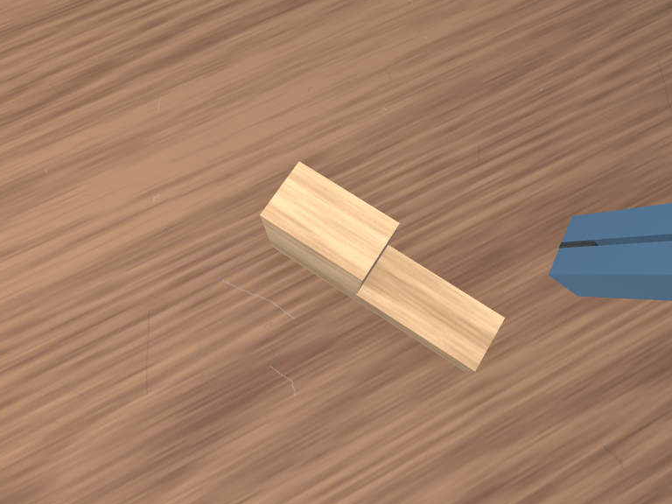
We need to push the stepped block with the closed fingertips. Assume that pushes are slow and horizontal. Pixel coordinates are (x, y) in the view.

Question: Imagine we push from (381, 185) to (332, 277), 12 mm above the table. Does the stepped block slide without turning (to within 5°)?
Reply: No
